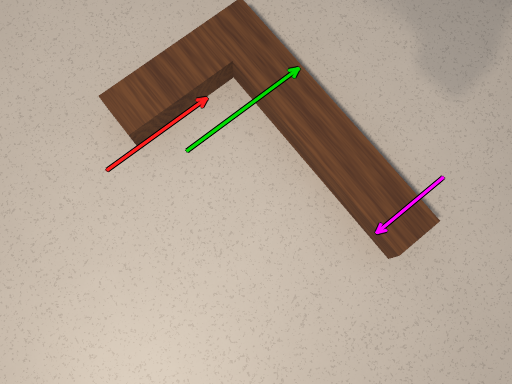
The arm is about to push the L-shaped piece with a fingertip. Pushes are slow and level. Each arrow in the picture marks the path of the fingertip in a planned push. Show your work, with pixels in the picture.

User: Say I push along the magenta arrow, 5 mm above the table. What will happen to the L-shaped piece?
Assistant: Center of mass: (269, 113)
Path: (442, 177) to (377, 232)
Looking along the push, its line passes 64 mm left of the center of mass.
Pushing on the left turns it clockwise.
Answer: It slides, and turns clockwise by about 20° (seen from above).
